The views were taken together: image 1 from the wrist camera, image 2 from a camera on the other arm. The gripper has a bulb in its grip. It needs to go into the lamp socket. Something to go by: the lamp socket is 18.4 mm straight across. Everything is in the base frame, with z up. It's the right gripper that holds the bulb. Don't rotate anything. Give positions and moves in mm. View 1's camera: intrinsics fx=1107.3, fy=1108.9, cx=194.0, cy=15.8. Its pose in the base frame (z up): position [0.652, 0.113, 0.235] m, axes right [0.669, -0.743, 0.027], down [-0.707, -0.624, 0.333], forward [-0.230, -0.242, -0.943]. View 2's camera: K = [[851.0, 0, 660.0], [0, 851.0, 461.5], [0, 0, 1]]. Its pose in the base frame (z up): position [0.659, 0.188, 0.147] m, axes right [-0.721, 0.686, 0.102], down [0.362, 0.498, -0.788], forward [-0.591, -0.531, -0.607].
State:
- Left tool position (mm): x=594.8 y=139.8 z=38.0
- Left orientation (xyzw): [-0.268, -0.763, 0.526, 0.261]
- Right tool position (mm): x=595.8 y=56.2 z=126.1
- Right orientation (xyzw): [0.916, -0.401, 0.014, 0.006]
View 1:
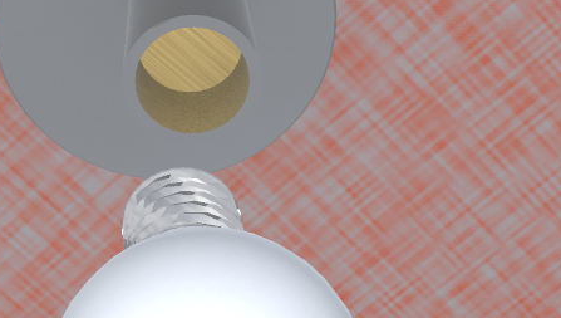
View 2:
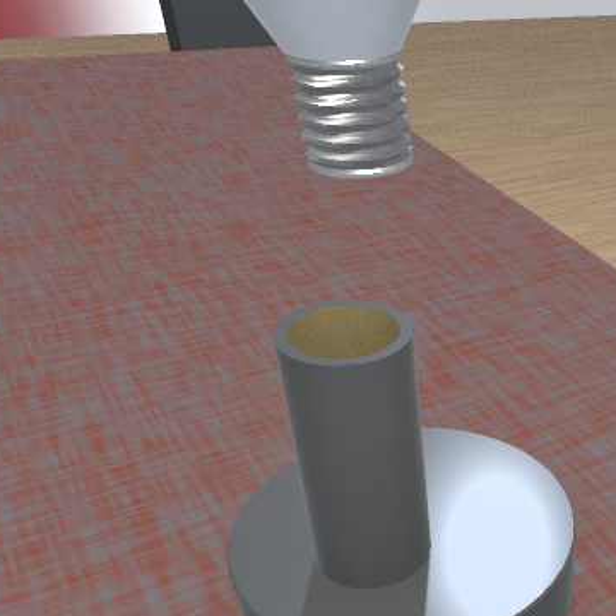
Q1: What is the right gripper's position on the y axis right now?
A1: 56.2
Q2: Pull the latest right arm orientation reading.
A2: [0.916, -0.401, 0.014, 0.006]
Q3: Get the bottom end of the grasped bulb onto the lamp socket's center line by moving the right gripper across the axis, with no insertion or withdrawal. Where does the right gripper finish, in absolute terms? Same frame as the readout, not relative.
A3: x=604.9 y=61.3 z=126.1
